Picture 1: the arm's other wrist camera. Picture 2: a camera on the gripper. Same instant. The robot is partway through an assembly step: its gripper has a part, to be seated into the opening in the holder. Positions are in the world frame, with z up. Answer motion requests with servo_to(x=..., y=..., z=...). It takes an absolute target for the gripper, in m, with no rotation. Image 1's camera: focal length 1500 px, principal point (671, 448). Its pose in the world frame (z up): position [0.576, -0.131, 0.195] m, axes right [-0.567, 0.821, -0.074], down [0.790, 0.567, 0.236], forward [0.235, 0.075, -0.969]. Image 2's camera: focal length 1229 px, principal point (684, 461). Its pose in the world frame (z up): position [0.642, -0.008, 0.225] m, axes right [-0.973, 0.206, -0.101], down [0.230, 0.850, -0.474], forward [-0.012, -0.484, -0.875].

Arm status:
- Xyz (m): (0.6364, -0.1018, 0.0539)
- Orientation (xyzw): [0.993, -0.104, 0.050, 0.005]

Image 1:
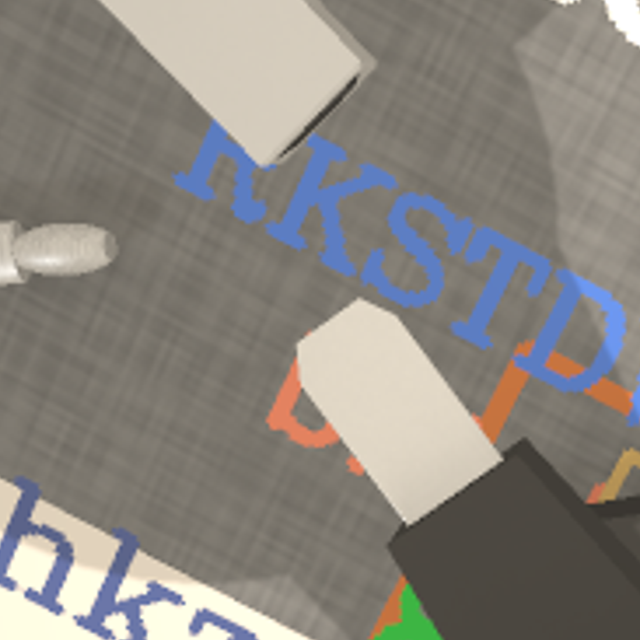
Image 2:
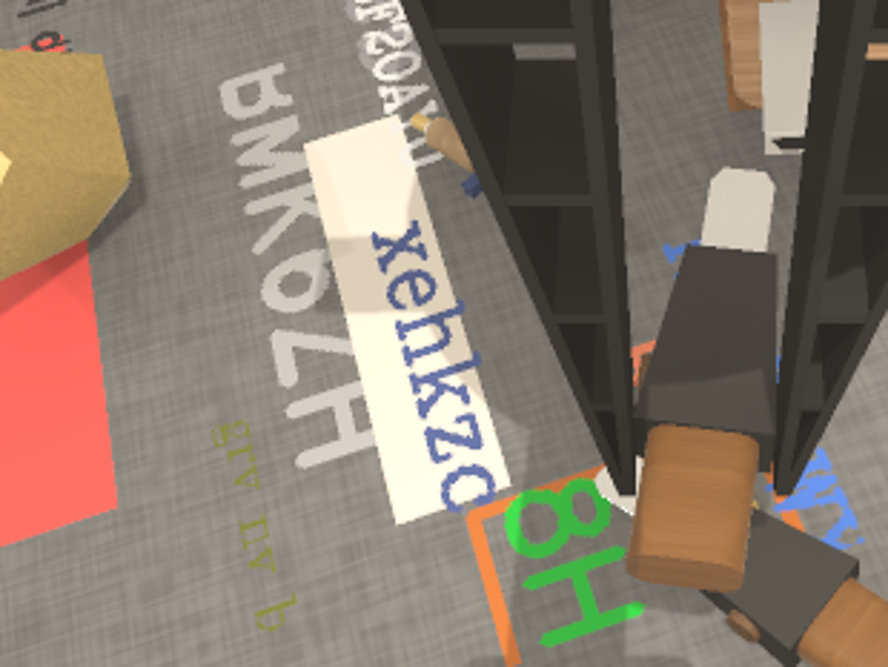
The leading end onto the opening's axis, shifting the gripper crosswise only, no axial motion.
servo_to(x=0.6260, y=-0.0996, z=0.0441)
